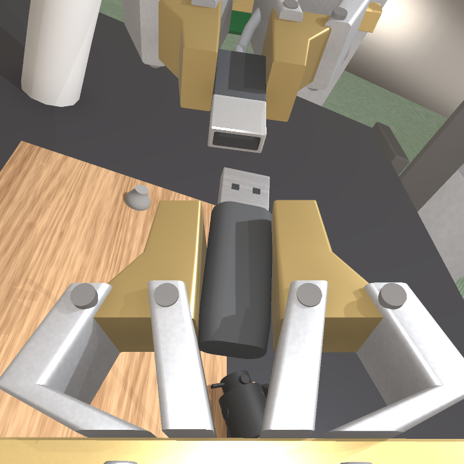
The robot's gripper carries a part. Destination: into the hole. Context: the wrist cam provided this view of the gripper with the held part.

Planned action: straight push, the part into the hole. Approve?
No. Tilt the part's rear end 2° to the right, pivoting on its leading end. Twist it 5° anticlockwise, as seen from its rear end. Shift the part 3 mm to the left. Then guide it straight in.
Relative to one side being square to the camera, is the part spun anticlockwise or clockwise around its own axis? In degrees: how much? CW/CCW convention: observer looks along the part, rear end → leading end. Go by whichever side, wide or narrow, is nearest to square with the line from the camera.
Clockwise, 11°
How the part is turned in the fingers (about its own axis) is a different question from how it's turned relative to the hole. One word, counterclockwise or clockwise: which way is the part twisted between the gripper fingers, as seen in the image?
clockwise
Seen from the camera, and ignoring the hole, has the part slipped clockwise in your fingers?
Yes
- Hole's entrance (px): [236, 141]
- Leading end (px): [245, 176]
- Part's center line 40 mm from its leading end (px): [233, 326]
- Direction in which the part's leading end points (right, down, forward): [0.07, -0.84, 0.54]
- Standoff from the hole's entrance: 12 mm
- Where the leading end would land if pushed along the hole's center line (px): [246, 142]
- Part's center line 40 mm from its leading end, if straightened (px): [240, 327]
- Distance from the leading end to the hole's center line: 3 mm
